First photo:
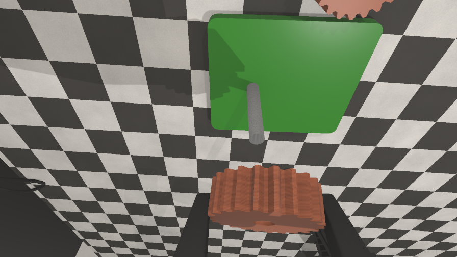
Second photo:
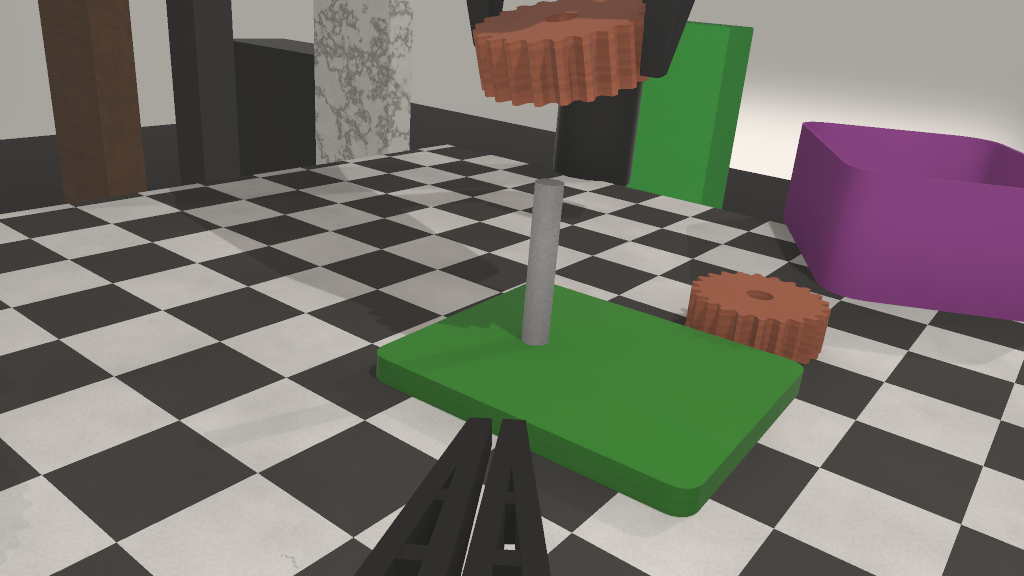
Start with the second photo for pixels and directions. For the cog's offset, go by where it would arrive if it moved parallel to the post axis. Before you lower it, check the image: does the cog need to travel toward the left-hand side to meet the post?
Yes
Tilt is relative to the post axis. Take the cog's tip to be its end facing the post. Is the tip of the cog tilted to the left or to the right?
The tip is tilted to the right.
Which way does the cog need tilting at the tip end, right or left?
Left
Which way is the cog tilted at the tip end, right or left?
Right
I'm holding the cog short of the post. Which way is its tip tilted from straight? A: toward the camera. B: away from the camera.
B
